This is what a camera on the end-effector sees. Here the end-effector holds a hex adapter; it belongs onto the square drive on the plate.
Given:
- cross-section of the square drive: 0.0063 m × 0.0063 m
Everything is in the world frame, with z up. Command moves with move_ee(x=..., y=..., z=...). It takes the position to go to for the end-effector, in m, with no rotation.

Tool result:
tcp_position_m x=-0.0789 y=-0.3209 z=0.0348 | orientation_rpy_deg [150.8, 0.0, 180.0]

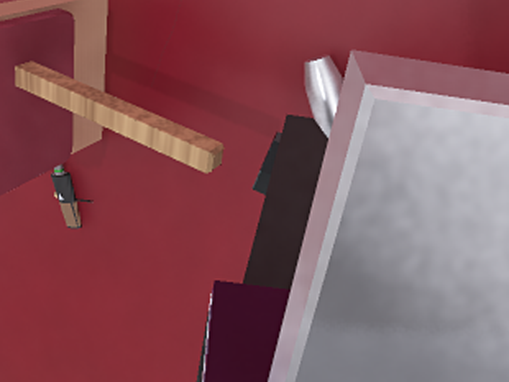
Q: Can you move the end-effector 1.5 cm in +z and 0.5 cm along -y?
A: move_ee(x=-0.0789, y=-0.3259, z=0.0498)
